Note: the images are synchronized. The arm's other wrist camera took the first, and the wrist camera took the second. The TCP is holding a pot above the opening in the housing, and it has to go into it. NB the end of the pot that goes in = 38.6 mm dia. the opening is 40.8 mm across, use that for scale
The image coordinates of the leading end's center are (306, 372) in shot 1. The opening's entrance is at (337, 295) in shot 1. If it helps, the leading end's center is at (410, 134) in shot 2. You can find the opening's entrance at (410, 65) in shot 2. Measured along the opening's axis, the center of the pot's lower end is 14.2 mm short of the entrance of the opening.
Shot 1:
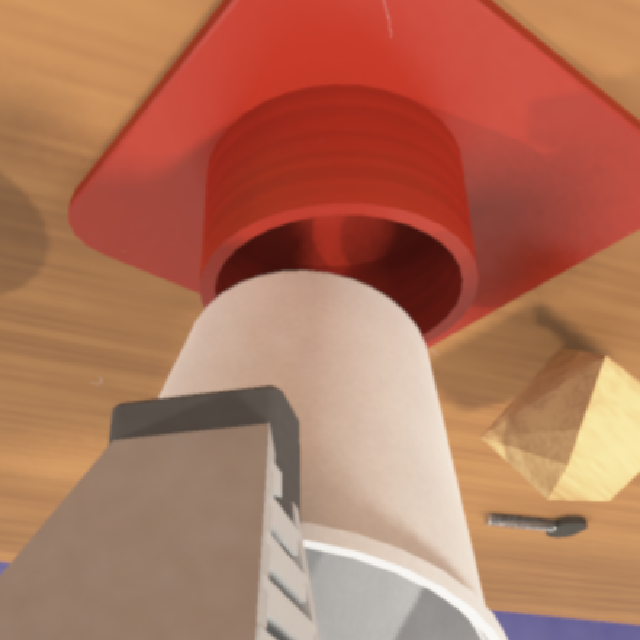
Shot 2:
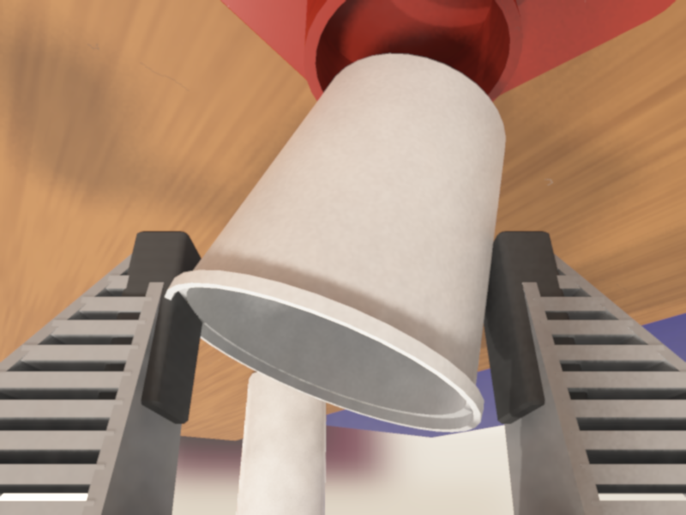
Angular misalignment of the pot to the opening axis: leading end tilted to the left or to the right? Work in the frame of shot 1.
right
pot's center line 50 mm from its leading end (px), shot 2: (322, 352)
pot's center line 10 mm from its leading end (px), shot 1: (301, 416)
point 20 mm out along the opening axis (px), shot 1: (341, 402)
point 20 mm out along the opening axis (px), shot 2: (417, 137)
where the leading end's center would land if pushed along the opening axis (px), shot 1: (305, 298)
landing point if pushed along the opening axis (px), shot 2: (406, 85)

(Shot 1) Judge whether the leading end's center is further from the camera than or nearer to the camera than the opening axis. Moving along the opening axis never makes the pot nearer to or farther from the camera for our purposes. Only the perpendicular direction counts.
further

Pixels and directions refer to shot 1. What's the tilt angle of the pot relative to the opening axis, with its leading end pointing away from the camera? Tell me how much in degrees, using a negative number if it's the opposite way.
20

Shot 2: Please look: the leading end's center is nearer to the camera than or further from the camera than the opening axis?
further

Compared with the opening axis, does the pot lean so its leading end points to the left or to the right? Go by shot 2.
right

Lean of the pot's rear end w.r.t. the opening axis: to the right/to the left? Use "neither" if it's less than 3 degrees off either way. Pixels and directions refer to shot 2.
left
